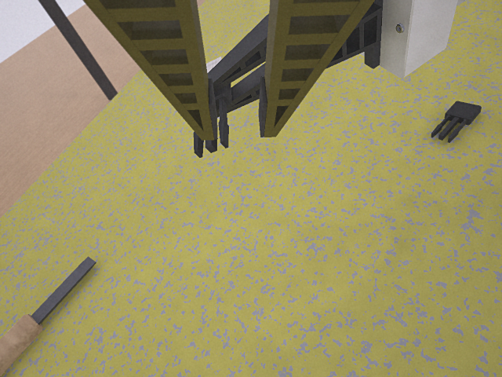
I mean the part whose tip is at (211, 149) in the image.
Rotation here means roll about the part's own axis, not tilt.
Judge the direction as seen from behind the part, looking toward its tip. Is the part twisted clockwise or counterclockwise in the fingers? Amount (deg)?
Clockwise, 9°
